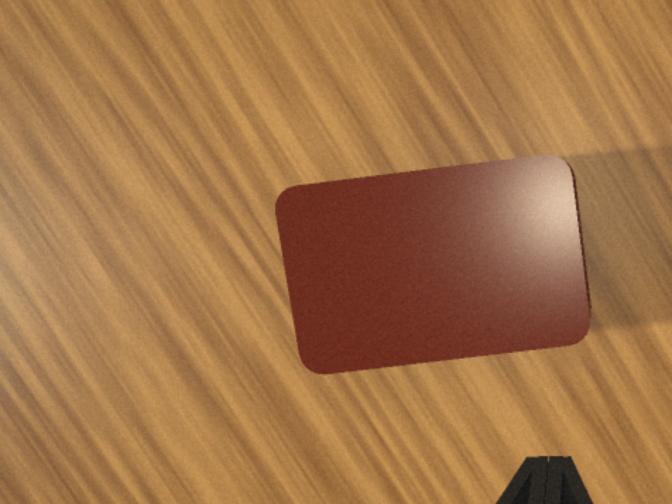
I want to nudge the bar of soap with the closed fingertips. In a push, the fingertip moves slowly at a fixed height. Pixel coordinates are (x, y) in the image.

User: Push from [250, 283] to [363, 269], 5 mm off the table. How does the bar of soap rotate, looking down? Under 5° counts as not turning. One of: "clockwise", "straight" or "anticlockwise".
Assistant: straight
